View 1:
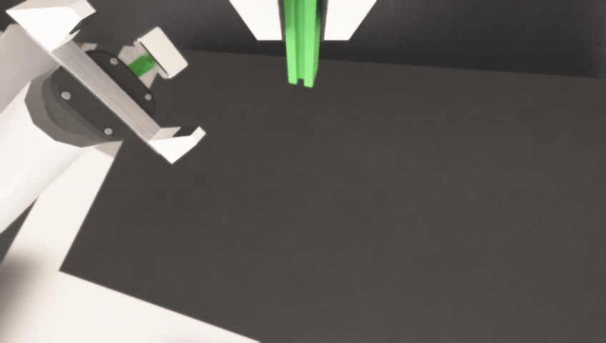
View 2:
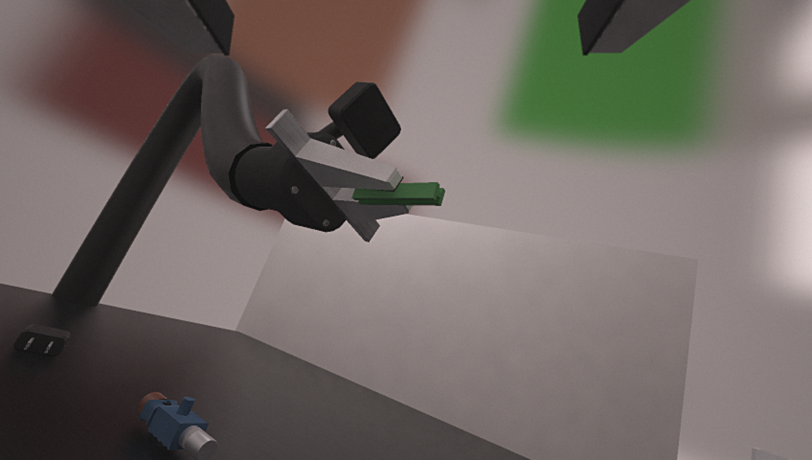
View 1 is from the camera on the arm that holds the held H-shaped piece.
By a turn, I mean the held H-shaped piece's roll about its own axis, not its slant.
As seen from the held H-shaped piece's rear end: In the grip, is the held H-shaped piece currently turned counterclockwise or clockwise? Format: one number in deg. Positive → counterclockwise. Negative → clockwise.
-14.1

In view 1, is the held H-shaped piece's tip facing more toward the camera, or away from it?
Away

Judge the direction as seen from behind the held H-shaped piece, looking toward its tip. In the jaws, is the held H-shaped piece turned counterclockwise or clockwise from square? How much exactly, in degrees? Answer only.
14.1° clockwise

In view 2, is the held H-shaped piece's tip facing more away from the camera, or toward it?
Toward

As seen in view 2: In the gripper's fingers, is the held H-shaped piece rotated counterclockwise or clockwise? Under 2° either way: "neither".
Counterclockwise
